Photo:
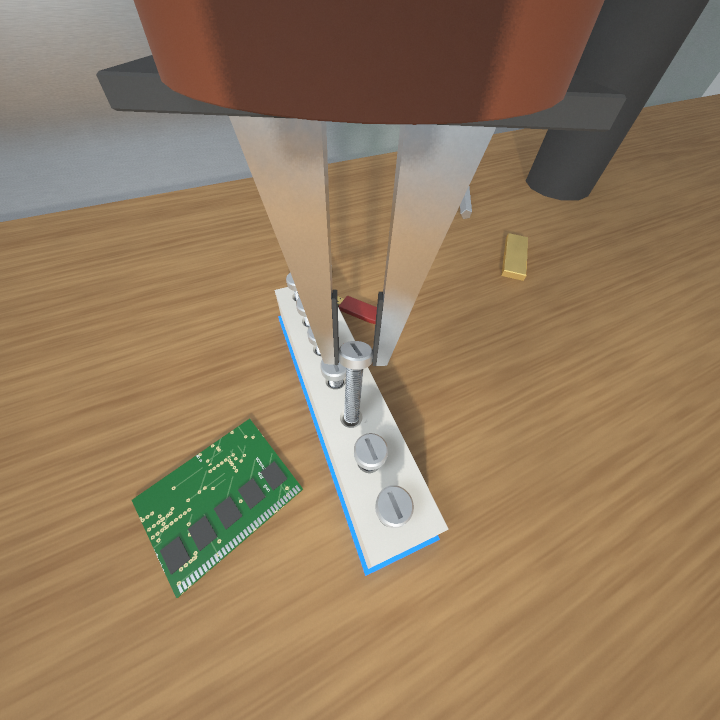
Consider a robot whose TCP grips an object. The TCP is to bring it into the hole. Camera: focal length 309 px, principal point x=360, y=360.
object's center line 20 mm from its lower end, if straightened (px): x=351, y=399
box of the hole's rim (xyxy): [342, 409, 359, 425]
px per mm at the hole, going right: 1.9
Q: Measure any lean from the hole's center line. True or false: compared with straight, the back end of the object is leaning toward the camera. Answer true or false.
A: false
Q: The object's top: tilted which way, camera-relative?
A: Away from the camera.
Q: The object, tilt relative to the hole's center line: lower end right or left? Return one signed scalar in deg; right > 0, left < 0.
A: -2
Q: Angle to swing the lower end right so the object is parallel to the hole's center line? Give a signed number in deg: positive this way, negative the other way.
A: 2
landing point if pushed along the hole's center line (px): x=351, y=419
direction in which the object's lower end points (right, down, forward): [-0.07, 0.81, 0.58]
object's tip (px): x=351, y=417
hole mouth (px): x=351, y=417
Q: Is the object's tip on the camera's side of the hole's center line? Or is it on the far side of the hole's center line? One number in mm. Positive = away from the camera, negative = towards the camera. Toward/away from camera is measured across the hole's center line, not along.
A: -1.3
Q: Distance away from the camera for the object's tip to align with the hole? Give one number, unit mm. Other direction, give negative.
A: 1.3
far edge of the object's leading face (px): x=351, y=412
